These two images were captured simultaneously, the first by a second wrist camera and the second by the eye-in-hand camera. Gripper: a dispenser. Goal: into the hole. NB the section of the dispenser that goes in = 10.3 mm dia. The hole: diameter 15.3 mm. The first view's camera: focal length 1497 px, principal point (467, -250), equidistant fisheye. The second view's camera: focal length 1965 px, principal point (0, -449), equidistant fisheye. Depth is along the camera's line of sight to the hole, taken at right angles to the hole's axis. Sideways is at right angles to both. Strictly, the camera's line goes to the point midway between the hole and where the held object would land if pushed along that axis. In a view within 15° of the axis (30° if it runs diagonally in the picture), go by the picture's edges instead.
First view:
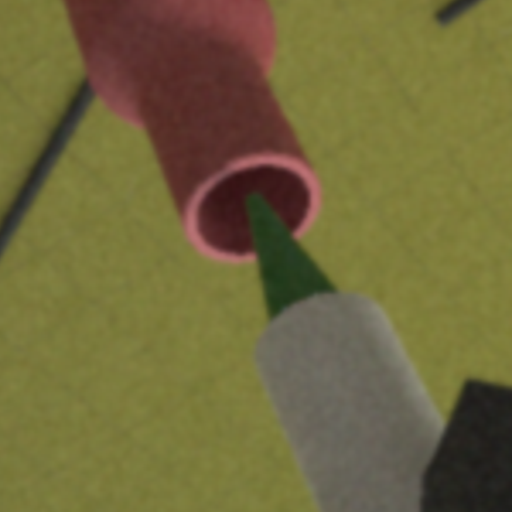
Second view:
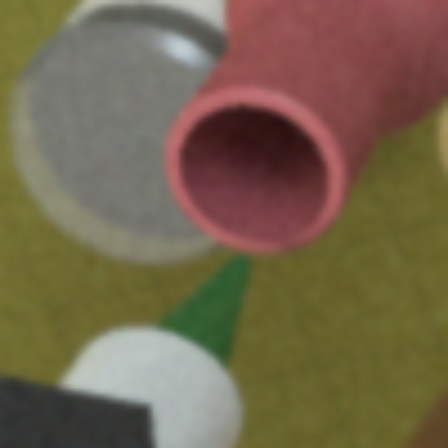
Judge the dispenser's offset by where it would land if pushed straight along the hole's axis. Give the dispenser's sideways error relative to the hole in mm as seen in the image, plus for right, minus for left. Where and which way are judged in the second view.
+4 mm
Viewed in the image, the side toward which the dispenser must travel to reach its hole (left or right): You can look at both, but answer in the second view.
Left
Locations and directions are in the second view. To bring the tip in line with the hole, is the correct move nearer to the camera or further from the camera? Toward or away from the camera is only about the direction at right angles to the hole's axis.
nearer
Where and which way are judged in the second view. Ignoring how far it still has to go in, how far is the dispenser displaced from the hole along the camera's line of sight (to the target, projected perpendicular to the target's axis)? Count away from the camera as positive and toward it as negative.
+6 mm
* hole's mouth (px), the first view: (253, 210)
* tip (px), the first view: (254, 200)
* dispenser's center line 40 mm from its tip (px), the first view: (370, 443)
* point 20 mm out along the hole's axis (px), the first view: (304, 318)
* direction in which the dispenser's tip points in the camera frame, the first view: [-0.40, -0.40, 0.82]
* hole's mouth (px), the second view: (253, 174)
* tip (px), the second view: (243, 261)
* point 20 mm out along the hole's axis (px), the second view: (187, 277)
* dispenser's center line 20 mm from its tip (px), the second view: (175, 372)
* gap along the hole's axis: 5 mm
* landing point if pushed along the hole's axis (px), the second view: (259, 235)
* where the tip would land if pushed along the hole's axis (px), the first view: (241, 173)
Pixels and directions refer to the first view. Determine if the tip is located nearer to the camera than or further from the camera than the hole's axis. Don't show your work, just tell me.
nearer
